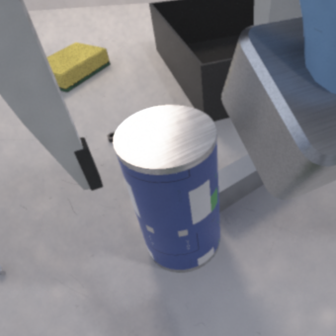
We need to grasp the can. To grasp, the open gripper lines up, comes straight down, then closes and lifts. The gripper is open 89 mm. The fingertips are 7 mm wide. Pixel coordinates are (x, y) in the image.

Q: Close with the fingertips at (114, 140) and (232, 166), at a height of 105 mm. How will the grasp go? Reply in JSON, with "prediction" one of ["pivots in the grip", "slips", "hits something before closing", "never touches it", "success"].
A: {"prediction": "success"}
